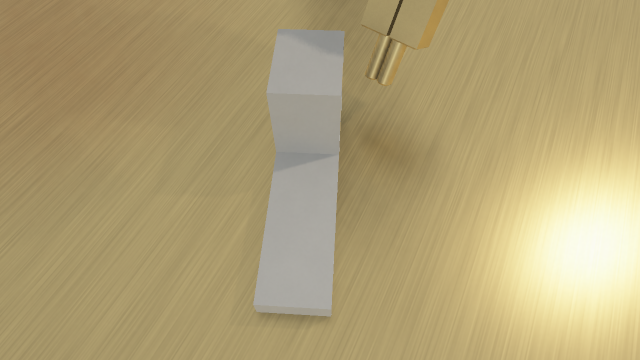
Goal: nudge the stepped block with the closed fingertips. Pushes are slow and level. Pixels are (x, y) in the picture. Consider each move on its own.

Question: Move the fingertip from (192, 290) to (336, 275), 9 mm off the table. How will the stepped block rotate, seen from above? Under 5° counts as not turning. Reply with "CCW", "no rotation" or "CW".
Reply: CCW

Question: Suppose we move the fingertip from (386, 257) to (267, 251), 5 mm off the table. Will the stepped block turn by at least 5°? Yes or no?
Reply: Yes

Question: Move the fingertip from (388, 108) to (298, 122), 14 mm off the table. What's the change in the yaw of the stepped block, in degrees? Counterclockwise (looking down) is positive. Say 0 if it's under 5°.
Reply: 27

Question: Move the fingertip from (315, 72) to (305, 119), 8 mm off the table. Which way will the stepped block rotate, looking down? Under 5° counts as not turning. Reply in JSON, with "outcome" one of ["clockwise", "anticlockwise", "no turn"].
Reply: {"outcome": "no turn"}

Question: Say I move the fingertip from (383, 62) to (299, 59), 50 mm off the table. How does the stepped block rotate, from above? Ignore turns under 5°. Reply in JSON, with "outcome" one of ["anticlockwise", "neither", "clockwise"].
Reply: {"outcome": "anticlockwise"}

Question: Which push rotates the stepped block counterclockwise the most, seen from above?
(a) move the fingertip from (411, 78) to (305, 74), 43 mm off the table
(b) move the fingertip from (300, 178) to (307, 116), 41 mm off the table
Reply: (a)

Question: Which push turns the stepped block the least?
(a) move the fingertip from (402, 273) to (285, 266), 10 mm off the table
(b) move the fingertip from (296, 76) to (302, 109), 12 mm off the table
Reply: (b)

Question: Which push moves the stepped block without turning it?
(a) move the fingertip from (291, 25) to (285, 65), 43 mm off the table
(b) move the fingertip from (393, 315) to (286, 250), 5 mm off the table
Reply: (a)
